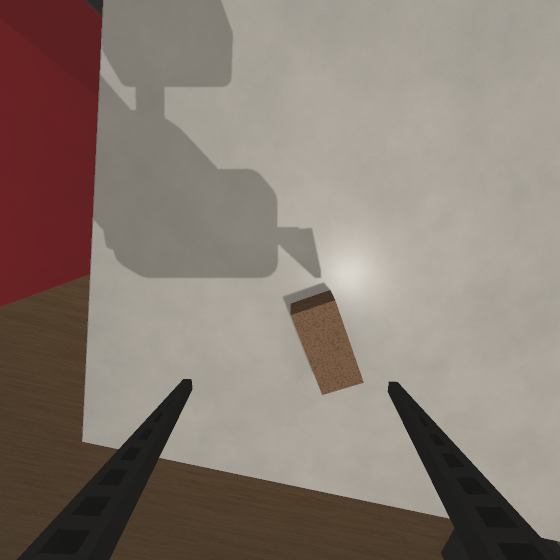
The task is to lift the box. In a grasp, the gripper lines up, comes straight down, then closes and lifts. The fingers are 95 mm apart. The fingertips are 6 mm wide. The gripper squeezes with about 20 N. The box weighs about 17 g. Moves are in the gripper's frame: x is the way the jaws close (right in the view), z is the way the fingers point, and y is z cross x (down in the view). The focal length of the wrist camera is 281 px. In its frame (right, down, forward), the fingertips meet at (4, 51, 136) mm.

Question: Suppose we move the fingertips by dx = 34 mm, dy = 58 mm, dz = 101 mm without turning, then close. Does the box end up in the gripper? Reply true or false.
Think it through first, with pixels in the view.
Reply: Open fingertips: (273, 370) and (381, 371)
Their height above the table: 6 mm
Way in: clear.
The fingers overlap it by 19 mm from their tips.
Width at the pads: 37 mm
Once gripped, the pads press on it about 5° from head-on.
Weight: about 17 g
Center of mass: (326, 342), 34 mm horizontally from the middle of where it's gripped
The pads can hold that.
Answer: true
